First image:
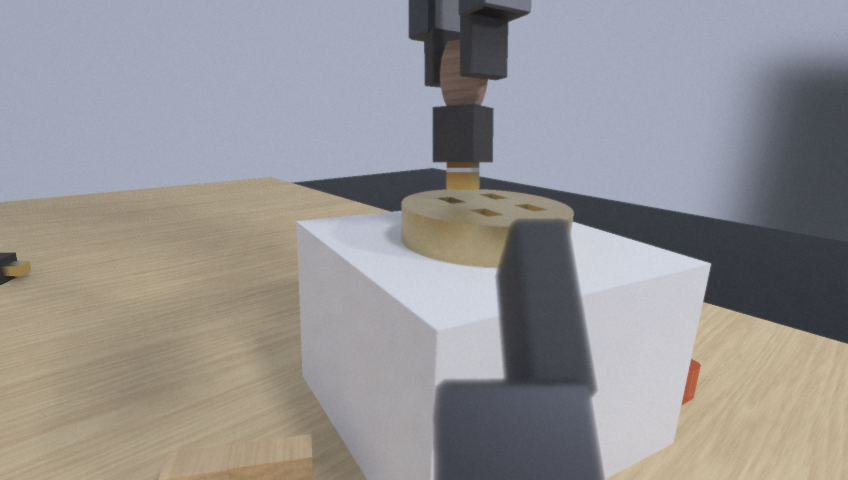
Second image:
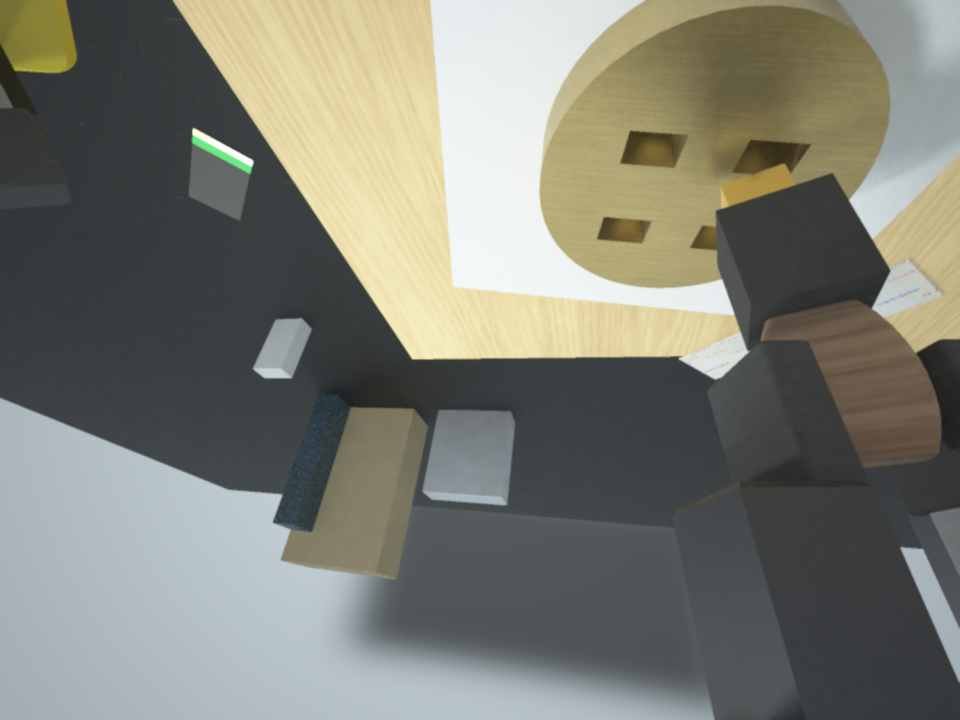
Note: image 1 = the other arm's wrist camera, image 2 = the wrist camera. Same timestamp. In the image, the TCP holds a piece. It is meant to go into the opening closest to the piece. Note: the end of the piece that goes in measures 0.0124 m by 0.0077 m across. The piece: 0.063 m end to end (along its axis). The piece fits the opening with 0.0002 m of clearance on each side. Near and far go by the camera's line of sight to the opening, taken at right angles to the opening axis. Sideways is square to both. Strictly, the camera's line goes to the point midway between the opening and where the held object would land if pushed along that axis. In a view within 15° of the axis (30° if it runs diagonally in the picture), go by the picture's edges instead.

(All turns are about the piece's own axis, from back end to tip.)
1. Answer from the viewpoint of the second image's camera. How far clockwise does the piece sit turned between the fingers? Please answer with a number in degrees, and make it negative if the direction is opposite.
-27
